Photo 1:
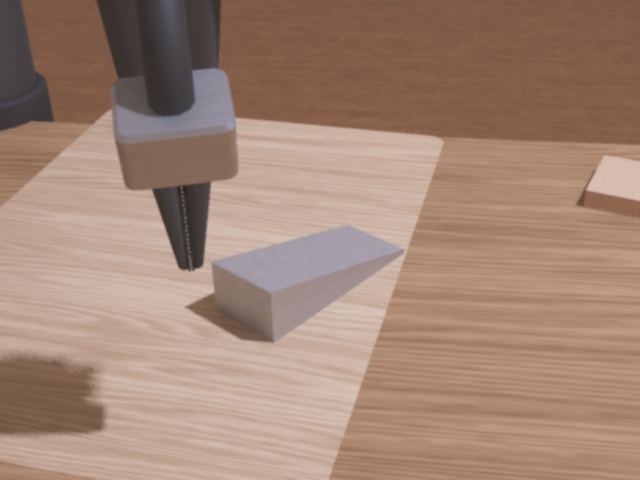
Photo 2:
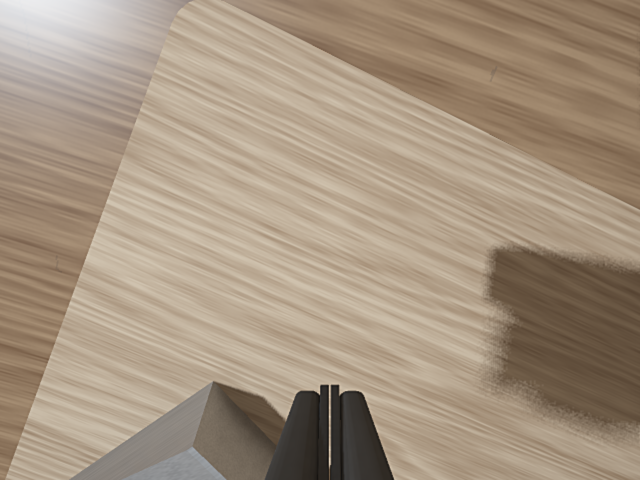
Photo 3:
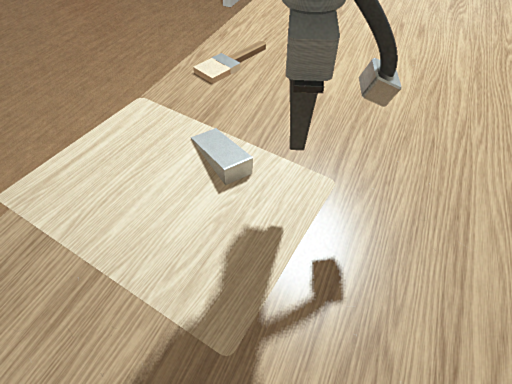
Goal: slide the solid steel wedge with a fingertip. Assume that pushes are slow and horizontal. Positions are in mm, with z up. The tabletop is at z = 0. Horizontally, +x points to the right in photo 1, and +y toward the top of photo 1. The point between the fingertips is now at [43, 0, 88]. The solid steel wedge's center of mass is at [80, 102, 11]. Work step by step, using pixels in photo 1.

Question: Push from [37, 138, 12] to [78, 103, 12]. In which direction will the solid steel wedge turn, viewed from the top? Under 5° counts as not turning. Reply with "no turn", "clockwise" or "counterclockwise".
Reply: Center of mass: [295, 276]
Path: [222, 240] to [291, 273]
The line of the push goes through the center of mass.
That leaves almost no lever to turn it.
Answer: no turn
